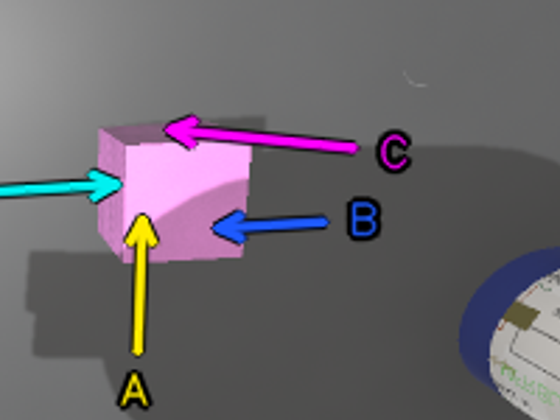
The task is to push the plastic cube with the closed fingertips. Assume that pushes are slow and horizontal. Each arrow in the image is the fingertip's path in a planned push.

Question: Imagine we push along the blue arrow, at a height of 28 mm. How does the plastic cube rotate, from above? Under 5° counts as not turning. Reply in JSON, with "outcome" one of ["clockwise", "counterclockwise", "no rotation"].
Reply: {"outcome": "clockwise"}
